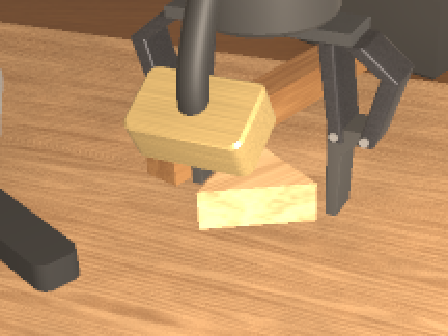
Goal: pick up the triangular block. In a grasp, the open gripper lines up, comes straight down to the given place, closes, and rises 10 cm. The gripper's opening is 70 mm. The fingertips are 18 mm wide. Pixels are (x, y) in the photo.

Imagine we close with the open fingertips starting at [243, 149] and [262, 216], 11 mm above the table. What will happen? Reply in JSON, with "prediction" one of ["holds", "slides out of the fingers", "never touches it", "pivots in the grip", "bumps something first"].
{"prediction": "holds"}
